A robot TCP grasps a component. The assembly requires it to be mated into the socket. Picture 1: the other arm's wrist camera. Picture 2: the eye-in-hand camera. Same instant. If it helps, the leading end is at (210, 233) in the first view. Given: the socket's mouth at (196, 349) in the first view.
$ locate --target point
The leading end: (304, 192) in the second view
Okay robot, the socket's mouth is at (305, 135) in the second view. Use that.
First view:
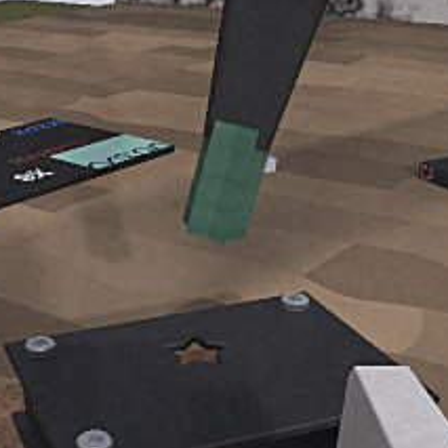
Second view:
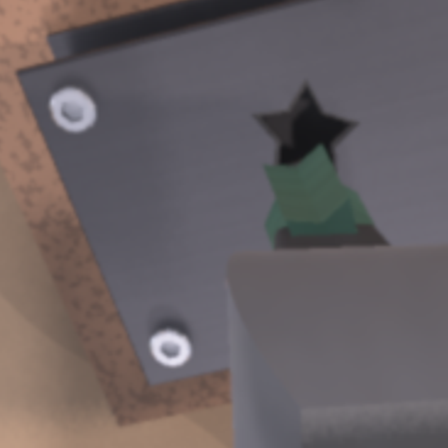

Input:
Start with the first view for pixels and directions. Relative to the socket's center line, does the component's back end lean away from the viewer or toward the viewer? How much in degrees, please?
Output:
5 deg away

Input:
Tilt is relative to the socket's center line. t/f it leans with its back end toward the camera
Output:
false

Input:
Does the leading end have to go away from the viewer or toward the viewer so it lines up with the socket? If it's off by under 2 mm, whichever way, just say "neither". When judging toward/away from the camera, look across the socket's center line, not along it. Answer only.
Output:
neither

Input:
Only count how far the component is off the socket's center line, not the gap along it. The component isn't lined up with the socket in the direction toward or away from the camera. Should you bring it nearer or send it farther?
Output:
Nearer

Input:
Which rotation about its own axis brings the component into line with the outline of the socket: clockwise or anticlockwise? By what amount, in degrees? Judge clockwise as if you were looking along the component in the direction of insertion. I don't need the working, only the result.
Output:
17 deg anticlockwise

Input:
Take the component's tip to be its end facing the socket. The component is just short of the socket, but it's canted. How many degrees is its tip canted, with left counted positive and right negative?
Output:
+14°

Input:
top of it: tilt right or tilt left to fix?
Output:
left
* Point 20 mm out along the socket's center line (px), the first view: (198, 241)
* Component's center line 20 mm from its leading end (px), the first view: (244, 110)
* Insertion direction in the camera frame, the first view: [0.02, 0.86, 0.51]
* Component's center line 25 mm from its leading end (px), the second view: (343, 277)
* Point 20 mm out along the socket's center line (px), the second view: (286, 197)
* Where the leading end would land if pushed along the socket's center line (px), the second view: (322, 127)
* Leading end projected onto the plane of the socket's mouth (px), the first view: (208, 346)

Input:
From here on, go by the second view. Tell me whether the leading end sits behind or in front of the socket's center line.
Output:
In front
